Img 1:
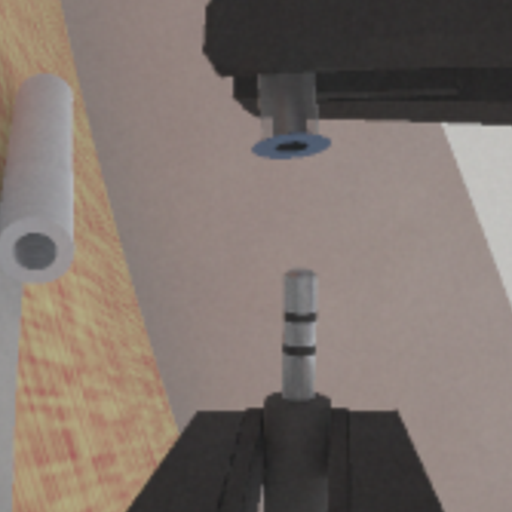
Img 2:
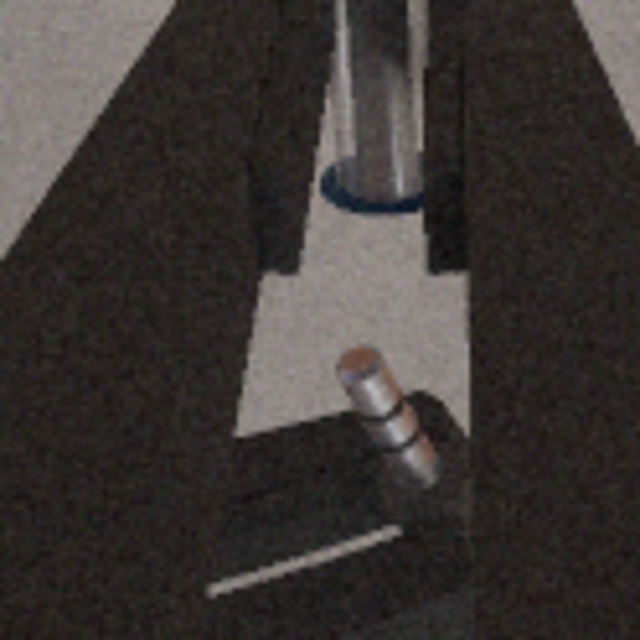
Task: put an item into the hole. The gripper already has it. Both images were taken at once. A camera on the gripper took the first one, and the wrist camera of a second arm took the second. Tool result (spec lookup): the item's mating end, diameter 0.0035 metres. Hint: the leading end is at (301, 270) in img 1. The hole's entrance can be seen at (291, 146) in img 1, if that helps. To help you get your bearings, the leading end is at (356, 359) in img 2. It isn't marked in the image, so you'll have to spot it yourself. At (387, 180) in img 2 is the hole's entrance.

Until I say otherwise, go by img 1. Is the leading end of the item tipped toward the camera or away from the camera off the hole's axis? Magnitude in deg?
17 deg toward
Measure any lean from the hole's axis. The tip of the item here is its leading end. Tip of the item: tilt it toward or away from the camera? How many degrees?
Away, 17°
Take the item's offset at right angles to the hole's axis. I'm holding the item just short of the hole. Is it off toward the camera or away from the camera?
It's off toward the camera.
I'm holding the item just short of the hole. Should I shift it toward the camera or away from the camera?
I should shift it away from the camera.
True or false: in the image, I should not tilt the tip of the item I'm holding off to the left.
False
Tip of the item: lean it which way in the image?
Left
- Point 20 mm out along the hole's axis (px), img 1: (308, 327)
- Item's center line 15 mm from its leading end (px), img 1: (297, 409)
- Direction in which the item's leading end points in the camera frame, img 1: [0.04, -0.99, -0.13]
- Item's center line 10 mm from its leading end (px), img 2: (404, 445)
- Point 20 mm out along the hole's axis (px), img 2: (405, 419)
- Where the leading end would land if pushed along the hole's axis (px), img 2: (340, 183)
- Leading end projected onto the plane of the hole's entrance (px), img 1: (289, 138)
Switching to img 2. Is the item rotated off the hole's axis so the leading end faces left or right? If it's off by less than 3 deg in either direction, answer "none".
Left
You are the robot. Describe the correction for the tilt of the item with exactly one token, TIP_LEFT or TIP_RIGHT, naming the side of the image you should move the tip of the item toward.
TIP_RIGHT
